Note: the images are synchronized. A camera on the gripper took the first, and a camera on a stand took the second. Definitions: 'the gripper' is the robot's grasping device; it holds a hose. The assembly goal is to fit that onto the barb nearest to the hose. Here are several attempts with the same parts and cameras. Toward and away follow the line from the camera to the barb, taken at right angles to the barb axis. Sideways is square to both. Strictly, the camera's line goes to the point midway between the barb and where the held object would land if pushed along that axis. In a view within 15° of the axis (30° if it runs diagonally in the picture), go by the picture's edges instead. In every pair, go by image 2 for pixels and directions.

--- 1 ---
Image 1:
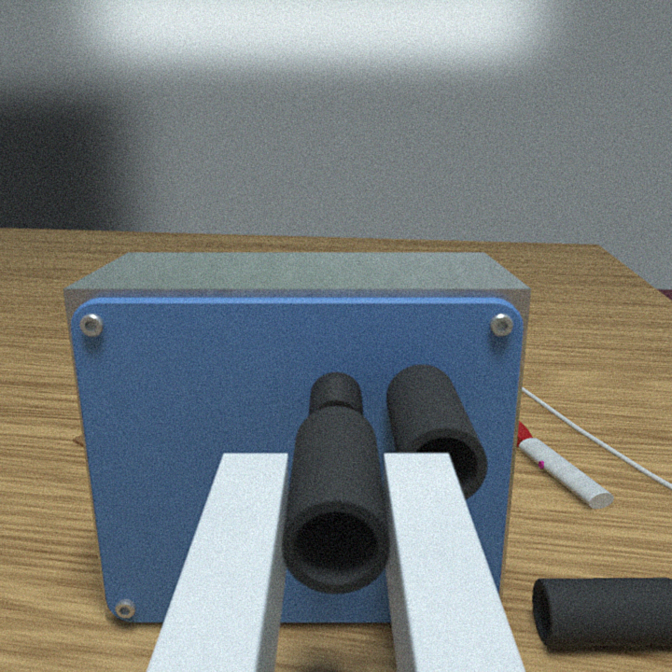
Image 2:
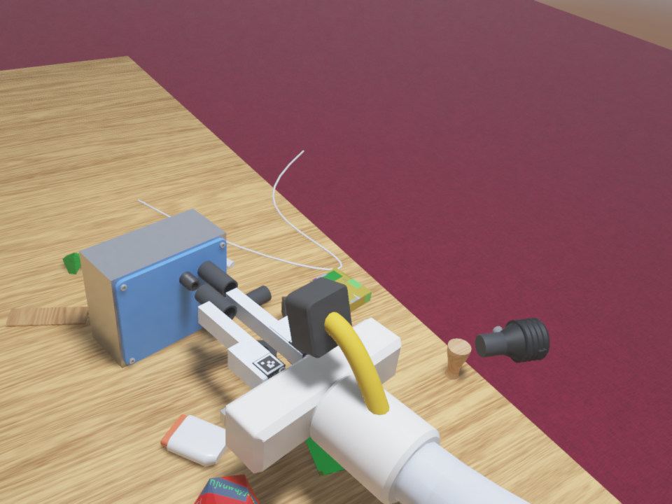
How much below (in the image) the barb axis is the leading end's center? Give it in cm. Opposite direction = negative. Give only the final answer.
0.0
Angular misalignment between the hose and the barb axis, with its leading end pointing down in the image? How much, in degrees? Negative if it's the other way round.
0
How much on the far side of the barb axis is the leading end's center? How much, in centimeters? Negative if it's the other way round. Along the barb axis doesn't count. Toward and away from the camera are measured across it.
0.0

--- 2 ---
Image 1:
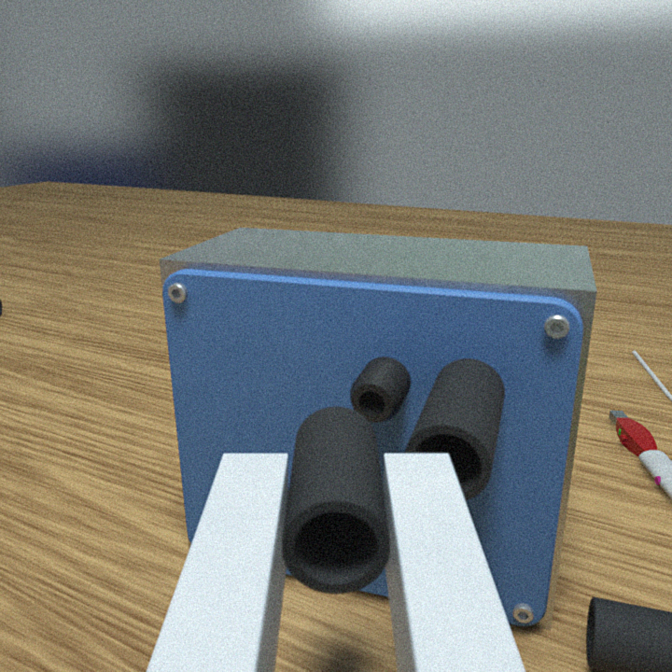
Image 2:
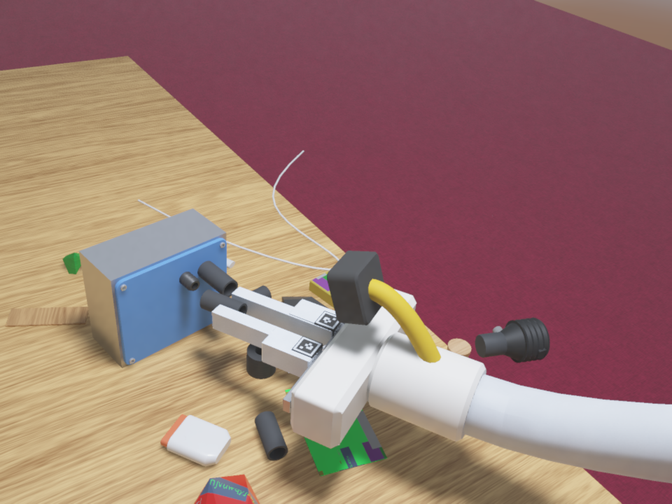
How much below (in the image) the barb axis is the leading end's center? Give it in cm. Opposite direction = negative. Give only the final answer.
0.2
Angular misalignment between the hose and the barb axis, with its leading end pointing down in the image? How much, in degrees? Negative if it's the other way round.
16
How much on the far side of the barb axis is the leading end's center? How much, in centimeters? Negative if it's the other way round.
-0.1

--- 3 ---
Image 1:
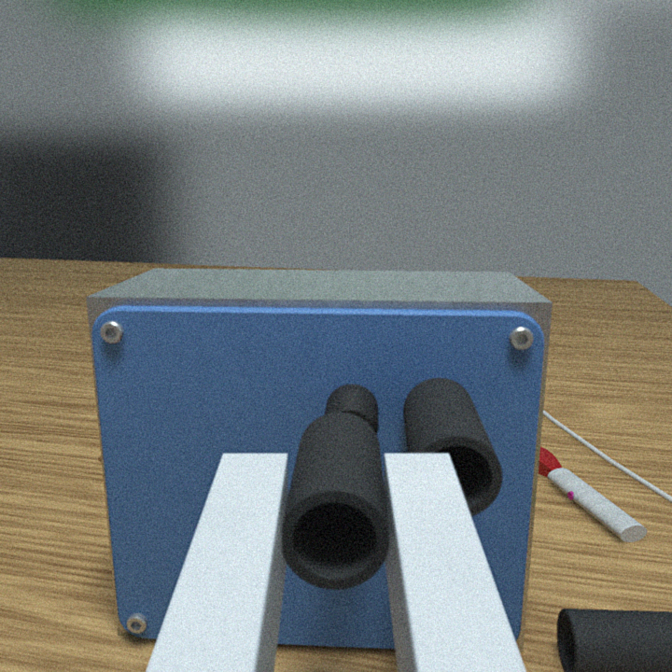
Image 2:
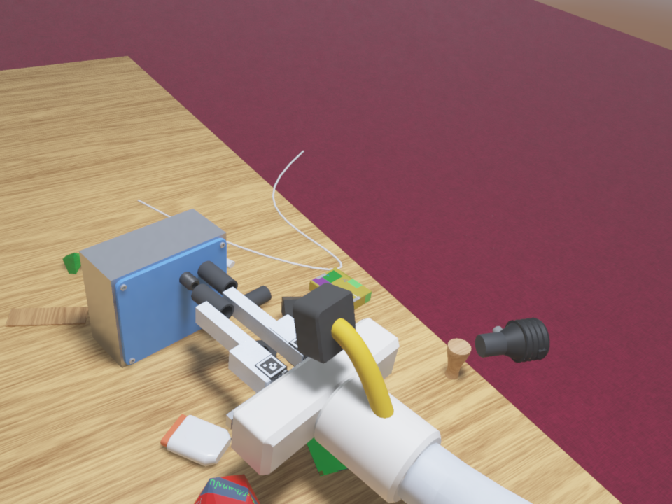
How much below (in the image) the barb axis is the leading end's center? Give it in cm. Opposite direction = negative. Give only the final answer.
0.2
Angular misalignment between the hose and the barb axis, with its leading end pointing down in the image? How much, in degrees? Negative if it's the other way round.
2
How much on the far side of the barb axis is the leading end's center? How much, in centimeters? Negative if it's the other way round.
0.0

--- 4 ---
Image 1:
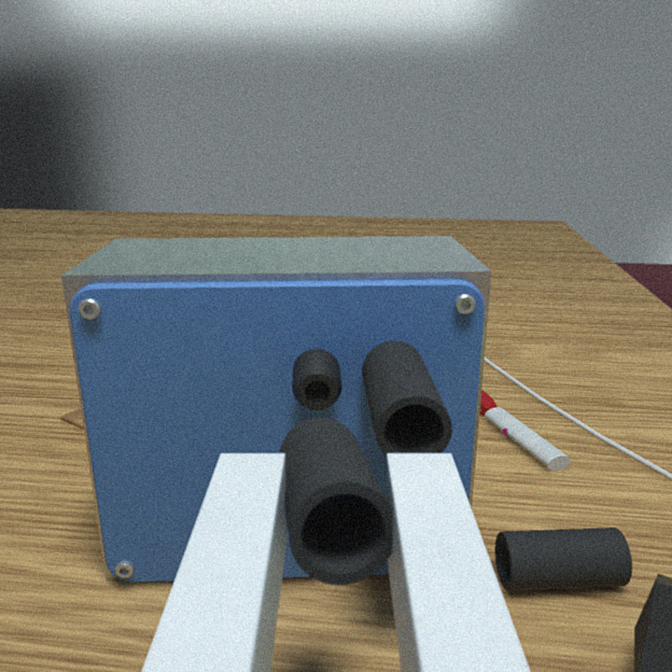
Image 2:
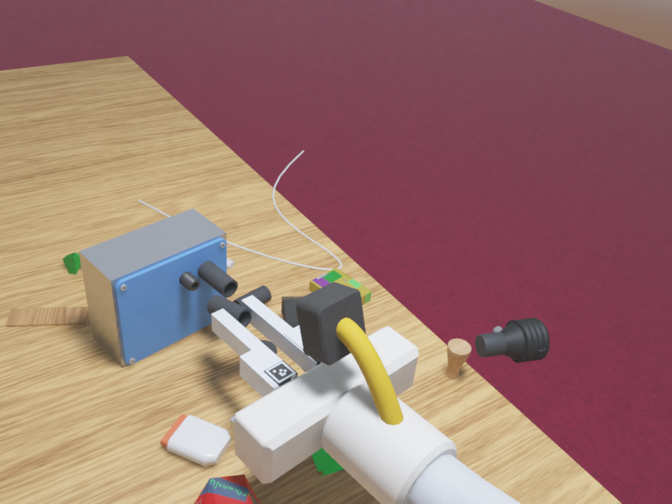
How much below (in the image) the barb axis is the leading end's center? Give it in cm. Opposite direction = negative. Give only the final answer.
0.1
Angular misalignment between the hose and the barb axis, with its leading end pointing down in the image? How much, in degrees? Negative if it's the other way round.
10
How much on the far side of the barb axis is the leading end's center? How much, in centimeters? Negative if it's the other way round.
0.1
